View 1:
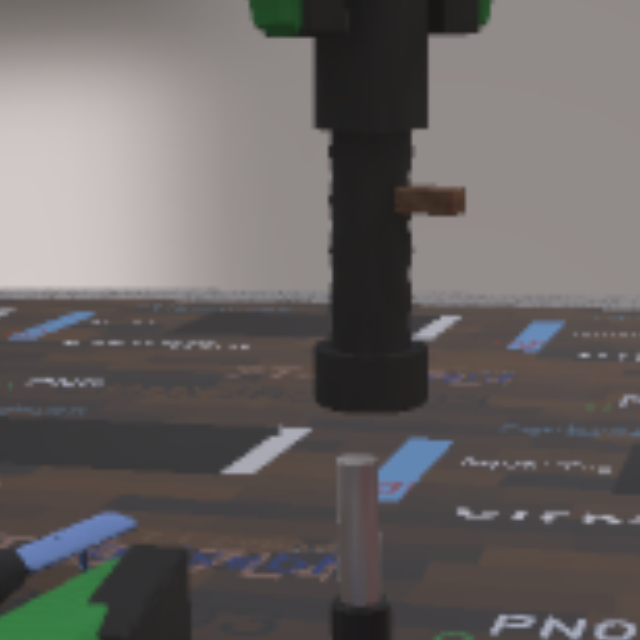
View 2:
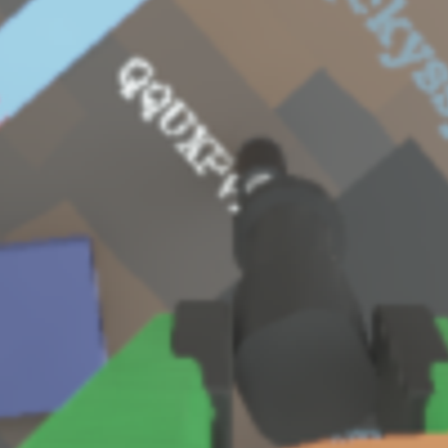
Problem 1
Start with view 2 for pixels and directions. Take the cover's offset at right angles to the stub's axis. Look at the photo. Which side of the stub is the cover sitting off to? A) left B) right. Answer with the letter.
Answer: B
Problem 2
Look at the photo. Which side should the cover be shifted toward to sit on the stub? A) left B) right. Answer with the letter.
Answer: A
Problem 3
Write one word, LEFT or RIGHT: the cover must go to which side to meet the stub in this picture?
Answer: LEFT
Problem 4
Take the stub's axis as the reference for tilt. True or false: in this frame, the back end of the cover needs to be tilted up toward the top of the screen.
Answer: True
